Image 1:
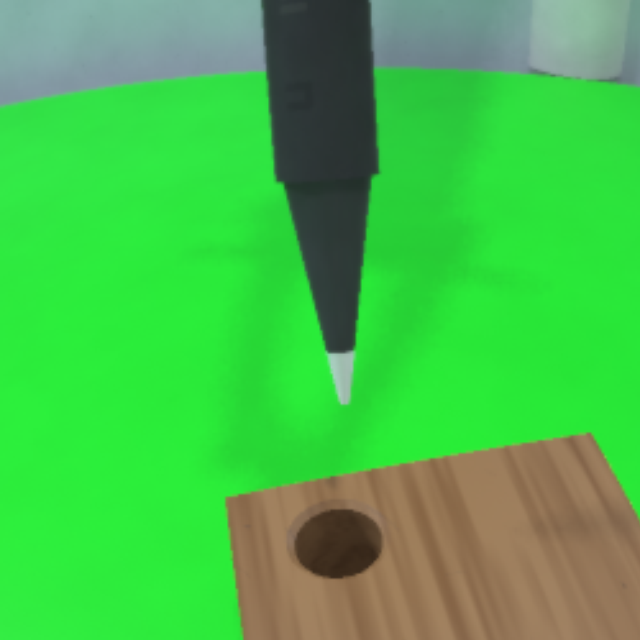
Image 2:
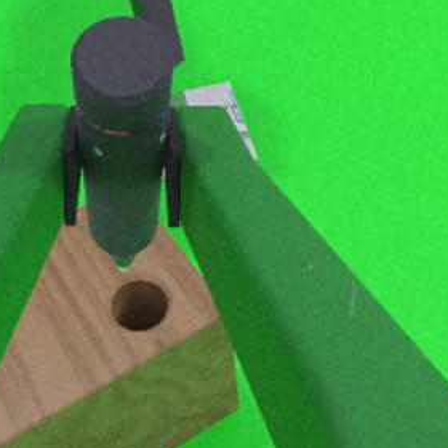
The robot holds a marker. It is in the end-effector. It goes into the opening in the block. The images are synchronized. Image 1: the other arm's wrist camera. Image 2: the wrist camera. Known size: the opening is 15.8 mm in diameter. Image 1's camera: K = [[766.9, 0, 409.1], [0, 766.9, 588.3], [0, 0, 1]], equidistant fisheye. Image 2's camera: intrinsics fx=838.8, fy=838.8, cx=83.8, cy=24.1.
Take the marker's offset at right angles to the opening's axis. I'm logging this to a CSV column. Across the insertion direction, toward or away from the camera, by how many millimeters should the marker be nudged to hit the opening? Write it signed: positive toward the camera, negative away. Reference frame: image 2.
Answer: -6.7

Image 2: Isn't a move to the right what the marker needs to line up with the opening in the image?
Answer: Yes

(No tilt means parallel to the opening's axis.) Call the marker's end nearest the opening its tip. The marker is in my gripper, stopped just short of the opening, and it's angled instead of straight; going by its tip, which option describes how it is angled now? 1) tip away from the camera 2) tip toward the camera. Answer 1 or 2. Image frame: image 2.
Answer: 1

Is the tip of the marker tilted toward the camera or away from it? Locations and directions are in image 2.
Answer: away

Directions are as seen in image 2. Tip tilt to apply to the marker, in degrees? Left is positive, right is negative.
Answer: -4°
